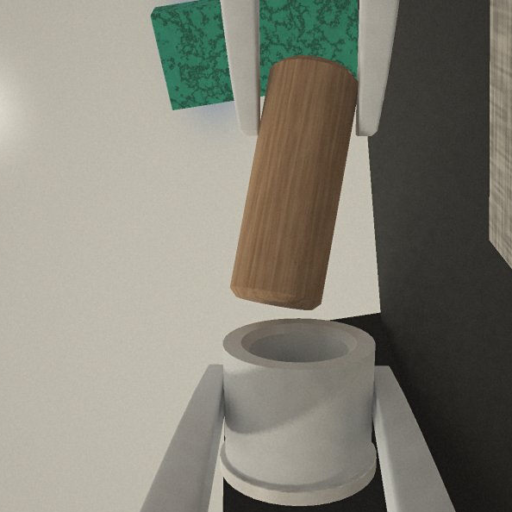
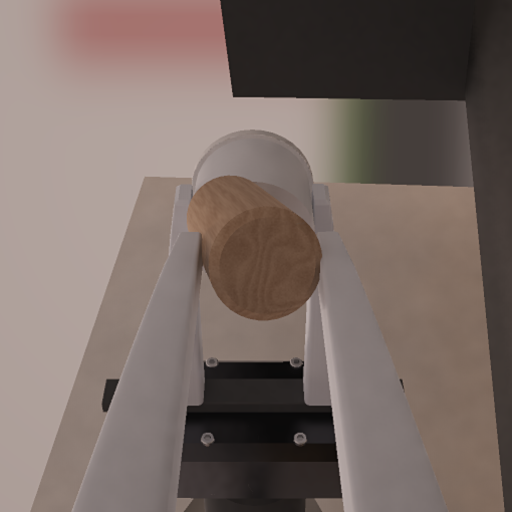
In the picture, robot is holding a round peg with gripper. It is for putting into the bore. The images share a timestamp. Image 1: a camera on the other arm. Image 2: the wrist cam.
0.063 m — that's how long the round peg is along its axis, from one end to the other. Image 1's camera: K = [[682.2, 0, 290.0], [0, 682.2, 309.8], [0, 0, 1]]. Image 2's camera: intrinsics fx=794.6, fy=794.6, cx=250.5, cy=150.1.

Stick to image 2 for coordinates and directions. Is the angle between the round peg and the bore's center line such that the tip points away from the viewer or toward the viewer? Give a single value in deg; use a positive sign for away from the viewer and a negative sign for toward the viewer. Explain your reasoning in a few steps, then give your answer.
Tip at (228, 217)
50 mm back along its center line: (257, 252)
If it were straight, that would be at (221, 326)
The difference has a component of 64.5 px toward the viewer
At about 3.63 px/mm, that's 64.5 / 3.63 = 17.8 mm
Its rear end leans asin(17.8 / 50) = 21° that way, so its tip points away from the viewer
So: 21

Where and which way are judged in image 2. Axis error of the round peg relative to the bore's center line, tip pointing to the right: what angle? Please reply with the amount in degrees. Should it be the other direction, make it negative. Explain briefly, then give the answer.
Tip at (228, 217)
50 mm back along its center line: (257, 252)
If it were straight, that would be at (221, 326)
The difference has a component of 33.1 px to the right
At about 4.38 px/mm, that's 33.1 / 4.38 = 7.6 mm
Its rear end leans asin(7.6 / 50) = 9° that way, so its tip points to the left
So: -9

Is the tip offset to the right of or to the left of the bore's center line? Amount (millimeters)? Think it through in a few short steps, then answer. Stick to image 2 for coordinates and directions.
Tip at (228, 217), bore at (252, 237)
Gap along the axis ≈ 6.6 mm
Pushed straight in, it lands at (229, 205)
Its miss has a component of 23.8 px to the left
Scale that way ≈ 3.35 px/mm
Offset = 23.8 / 3.35 = 7.1 mm
So: left, 7.1 mm

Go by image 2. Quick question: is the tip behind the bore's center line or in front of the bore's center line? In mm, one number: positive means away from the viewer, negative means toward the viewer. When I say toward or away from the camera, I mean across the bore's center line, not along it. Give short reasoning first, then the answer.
Image 2: tip at (228, 217), bore at (252, 237)
Image 1: tip at (274, 303), bore at (298, 341)
Let g be the gap along the axis, d the offset away from image 2's camera, and s the offset to the right in image 2
s ≈ -7.1 mm
In image 2 it looks -5.9 mm out along the axis: 0.52 g + 0.85 d + 0.02 s = -5.9
In image 1 it looks 10.0 mm out along the axis: 0.94 g - 0.34 d - 0.01 s = 10.0
Solving: g = 6.6 mm, d = -10.8 mm
So: -10.8
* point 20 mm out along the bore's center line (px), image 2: (251, 275)
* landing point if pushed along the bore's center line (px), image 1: (274, 327)

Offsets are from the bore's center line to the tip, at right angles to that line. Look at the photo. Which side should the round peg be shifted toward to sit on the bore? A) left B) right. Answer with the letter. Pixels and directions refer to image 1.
B

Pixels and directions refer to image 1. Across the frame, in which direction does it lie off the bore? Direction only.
left
